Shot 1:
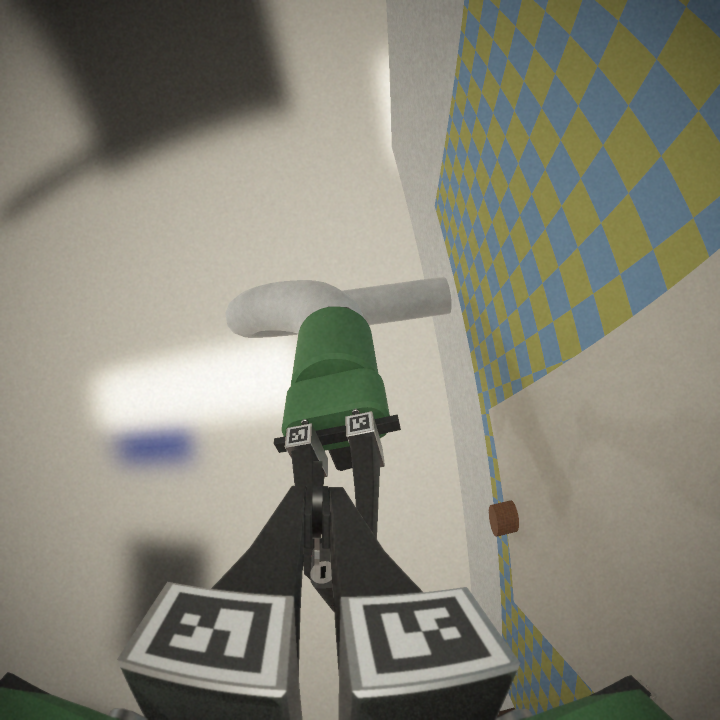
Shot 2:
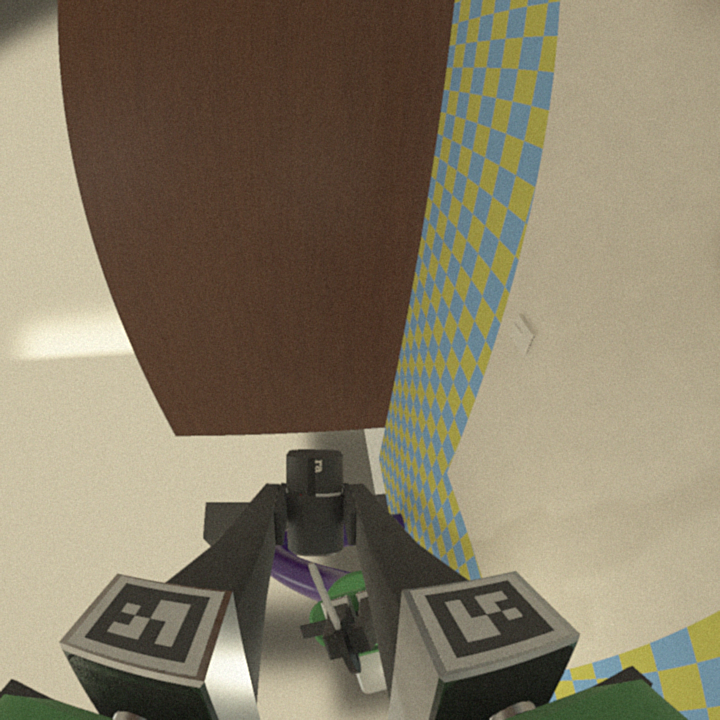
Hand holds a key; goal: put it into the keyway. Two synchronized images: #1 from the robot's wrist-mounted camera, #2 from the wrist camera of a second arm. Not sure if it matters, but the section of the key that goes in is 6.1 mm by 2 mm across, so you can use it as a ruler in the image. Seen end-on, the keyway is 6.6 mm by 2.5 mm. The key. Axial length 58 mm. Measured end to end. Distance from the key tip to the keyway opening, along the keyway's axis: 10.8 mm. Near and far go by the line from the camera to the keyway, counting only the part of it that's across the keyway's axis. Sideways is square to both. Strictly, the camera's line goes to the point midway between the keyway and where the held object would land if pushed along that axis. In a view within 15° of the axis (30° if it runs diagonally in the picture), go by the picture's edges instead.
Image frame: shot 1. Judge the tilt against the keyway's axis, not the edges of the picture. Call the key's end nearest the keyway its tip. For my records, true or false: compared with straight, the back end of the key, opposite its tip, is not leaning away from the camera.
True
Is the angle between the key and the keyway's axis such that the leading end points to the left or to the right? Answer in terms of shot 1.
Left
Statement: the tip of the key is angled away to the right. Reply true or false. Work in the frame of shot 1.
false
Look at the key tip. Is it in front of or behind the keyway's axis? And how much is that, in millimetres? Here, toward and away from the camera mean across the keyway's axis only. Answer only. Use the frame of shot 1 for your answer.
1.8 mm in front
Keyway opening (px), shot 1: (323, 572)
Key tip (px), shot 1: (317, 563)
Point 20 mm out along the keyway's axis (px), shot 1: (308, 549)
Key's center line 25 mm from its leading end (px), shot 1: (317, 532)
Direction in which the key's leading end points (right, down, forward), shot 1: [-0.09, 0.88, 0.46]
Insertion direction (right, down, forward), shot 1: [0.23, 0.86, 0.45]
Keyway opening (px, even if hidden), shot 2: (308, 539)
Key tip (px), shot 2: (310, 563)
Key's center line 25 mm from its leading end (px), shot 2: (332, 612)
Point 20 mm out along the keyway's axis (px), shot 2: (309, 585)
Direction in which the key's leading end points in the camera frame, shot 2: [-0.31, -0.95, 0.09]
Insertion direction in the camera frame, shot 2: [0.00, -0.99, 0.14]
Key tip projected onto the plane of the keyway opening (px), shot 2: (310, 538)
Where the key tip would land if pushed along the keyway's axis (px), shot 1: (324, 575)
